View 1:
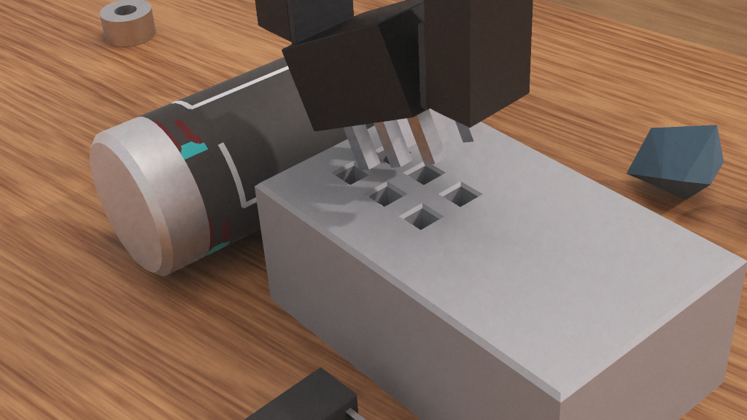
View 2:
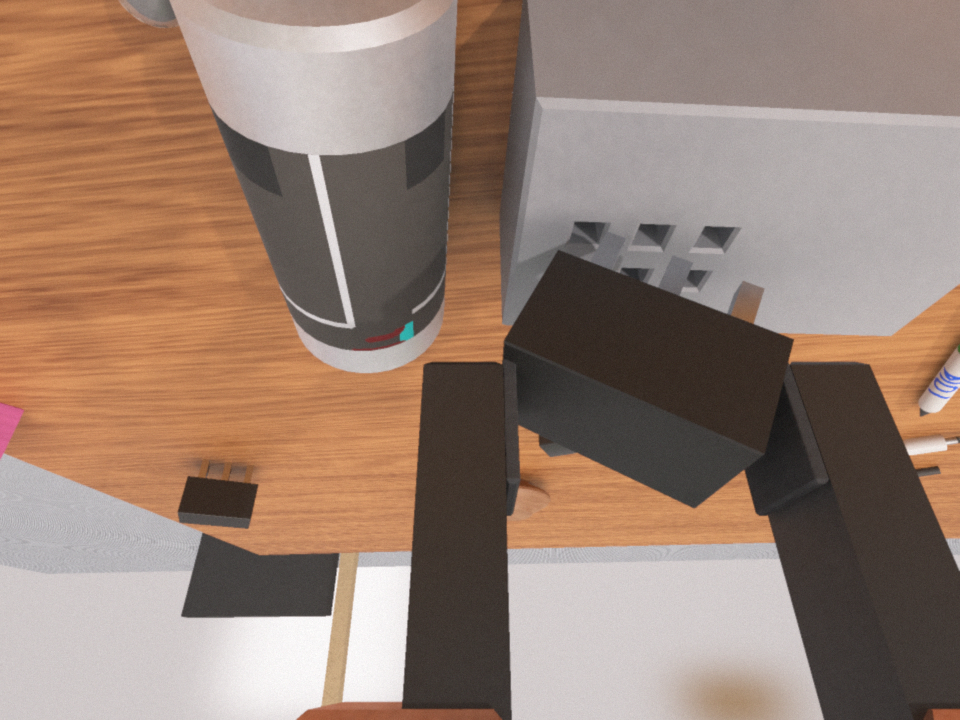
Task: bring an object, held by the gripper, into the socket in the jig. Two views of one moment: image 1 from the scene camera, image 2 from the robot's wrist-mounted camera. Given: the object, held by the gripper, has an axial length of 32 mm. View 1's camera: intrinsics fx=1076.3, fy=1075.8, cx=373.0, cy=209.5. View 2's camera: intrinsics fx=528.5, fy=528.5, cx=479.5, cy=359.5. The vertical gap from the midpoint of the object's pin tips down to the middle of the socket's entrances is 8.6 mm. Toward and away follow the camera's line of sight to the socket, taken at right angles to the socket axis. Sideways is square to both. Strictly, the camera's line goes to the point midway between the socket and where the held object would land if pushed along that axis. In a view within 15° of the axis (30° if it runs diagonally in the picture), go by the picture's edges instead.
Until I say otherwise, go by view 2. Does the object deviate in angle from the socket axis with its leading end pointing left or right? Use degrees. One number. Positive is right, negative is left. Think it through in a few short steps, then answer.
Leading end at (668, 287)
30 mm back along its center line: (611, 420)
If it were straight, that would be at (704, 441)
The difference has a component of 85.1 px left
At about 6.69 px/mm, that's 85.1 / 6.69 = 12.7 mm
Its tail end leans asin(12.7 / 30) = 25° that way, so its leading end points right
Answer: 25
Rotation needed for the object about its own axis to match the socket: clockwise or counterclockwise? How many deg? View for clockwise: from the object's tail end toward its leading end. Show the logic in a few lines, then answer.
Across its leading end, its midline runs from (598, 261) to (744, 316)
Matched to the socket, that would run from (599, 258) to (742, 318)
So it's rolled about 3° counterclockwise
Answer: 3° clockwise
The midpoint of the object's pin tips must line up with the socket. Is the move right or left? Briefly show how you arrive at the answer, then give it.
Leading end at (668, 287), socket at (641, 259)
Gap along the axis ≈ 8.6 mm
Pushed straight in, it lands at (660, 252)
Its miss has a component of 20.8 px right
Scale that way ≈ 5.49 px/mm
Offset = 20.8 / 5.49 = 3.8 mm
Answer: left
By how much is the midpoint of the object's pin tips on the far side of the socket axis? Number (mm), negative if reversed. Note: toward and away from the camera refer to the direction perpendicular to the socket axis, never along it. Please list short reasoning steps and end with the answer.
View 2: leading end at (668, 287), socket at (641, 259)
View 1: leading end at (420, 153), socket at (405, 183)
Let g be the gap along the axis, d the offset away from view 2's camera, and s the offset to the right in view 2
s ≈ 3.8 mm
In view 2 it looks 6.1 mm out along the axis: 0.78 g + 0.63 d - 0.01 s = 6.1
In view 1 it looks 6.6 mm out along the axis: 0.82 g - 0.53 d - 0.23 s = 6.6
Solving: g = 8.6 mm, d = -0.9 mm
Answer: -0.9
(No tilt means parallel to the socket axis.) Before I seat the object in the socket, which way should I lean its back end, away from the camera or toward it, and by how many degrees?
Away from the camera, by 12 degrees.
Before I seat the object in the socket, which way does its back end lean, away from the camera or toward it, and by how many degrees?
Toward the camera, by 12 degrees.
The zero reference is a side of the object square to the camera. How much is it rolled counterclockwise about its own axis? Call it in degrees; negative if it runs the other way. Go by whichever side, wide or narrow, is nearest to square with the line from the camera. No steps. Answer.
-2
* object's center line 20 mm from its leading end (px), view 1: (389, 70)
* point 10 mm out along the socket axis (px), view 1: (403, 146)
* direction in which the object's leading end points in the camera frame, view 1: [0.36, 0.90, 0.24]
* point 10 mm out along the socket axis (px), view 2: (649, 301)
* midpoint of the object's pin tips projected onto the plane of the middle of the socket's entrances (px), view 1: (421, 184)
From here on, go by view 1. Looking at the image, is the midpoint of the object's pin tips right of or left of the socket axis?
right
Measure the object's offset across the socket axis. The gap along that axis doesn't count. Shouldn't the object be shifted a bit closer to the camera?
No
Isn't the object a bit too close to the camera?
Yes
